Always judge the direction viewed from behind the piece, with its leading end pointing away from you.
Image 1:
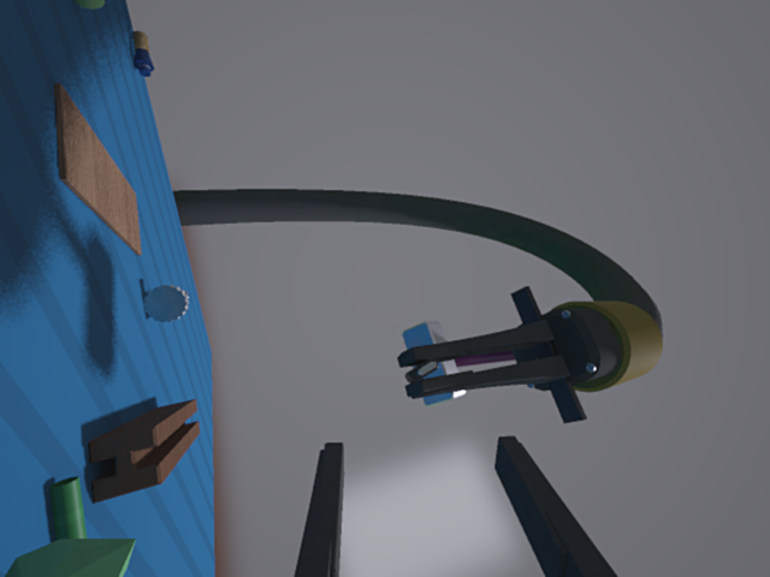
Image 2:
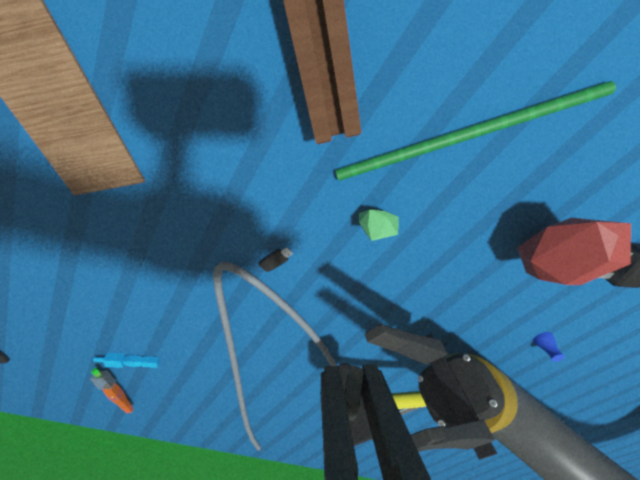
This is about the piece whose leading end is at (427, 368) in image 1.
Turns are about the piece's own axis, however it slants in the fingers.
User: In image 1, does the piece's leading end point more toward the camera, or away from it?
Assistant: Toward
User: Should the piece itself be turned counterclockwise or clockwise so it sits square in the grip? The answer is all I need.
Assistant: Counterclockwise
